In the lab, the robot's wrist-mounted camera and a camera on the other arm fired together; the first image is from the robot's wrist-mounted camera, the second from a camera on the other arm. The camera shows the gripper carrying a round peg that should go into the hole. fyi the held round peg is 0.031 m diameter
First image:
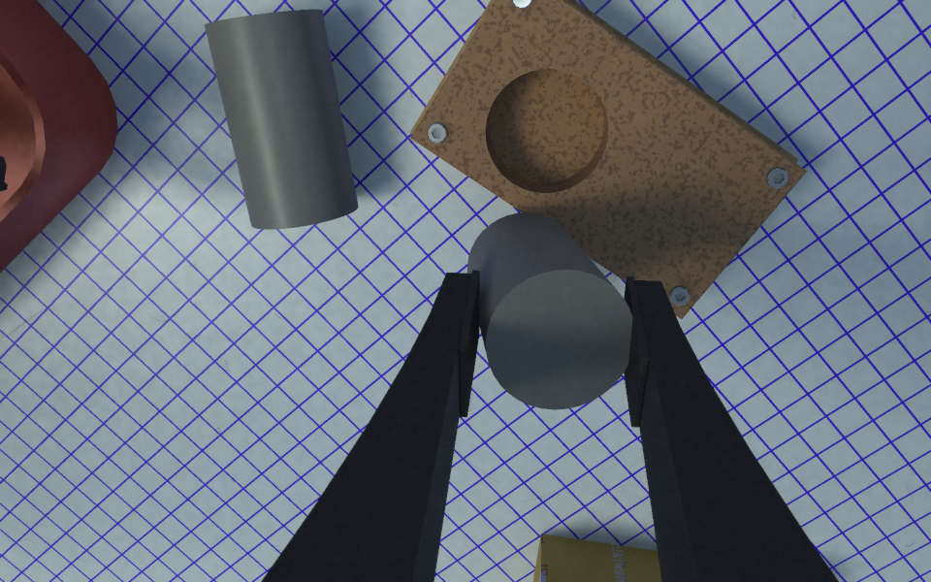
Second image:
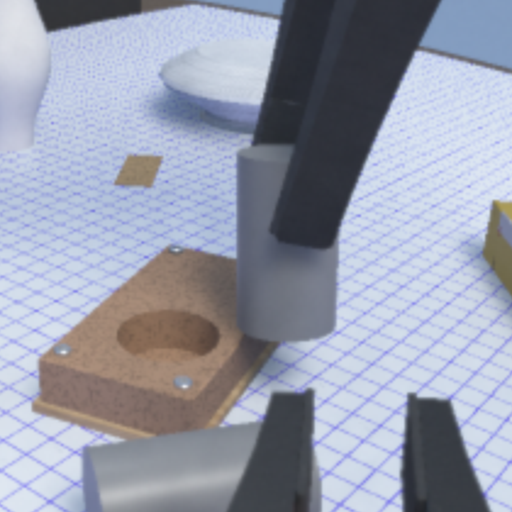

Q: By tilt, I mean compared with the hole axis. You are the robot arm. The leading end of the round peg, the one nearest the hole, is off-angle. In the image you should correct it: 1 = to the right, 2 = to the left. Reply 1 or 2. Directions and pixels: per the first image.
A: 1
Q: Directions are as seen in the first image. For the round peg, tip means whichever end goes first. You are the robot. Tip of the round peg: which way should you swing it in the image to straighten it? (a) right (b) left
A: a
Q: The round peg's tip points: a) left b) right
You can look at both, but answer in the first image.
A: a
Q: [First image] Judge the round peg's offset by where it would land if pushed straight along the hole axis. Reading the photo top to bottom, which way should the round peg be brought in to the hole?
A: Toward the top
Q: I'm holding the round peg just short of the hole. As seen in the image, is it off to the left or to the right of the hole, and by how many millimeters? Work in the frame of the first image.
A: To the left, 5.1 mm
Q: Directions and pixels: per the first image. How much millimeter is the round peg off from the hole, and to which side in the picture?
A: 5.1 mm to the left
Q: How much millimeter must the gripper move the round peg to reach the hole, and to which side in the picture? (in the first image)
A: 5.1 mm to the right
